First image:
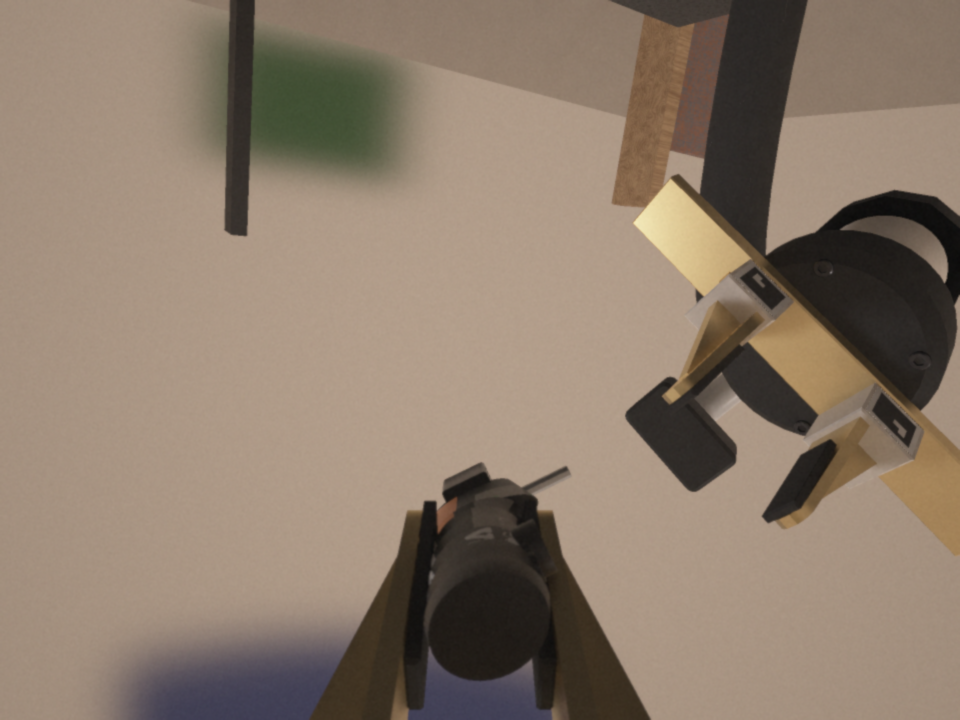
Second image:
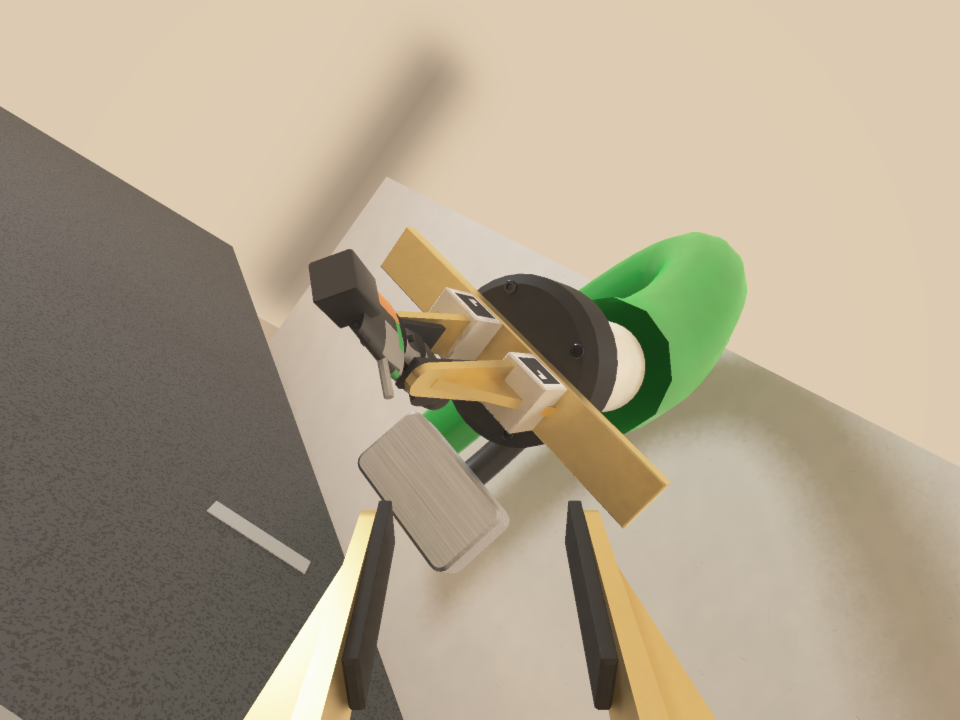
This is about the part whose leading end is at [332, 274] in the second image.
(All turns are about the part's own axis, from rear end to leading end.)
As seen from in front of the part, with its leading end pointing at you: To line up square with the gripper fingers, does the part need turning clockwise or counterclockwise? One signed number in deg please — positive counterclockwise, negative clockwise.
25
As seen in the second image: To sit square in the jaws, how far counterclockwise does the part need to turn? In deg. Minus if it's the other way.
25
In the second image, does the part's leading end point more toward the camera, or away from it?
Toward
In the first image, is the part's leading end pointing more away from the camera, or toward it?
Away
